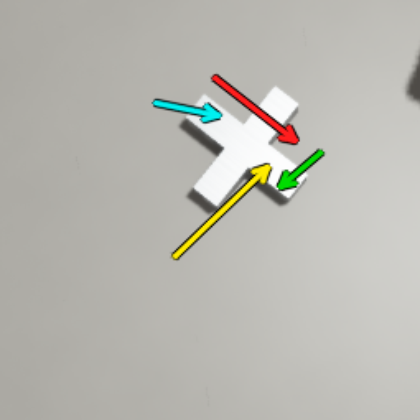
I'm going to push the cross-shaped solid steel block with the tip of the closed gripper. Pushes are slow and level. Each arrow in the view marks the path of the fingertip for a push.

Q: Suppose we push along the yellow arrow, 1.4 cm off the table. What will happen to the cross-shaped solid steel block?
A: It slides, and turns counterclockwise by about 30° (seen from above).
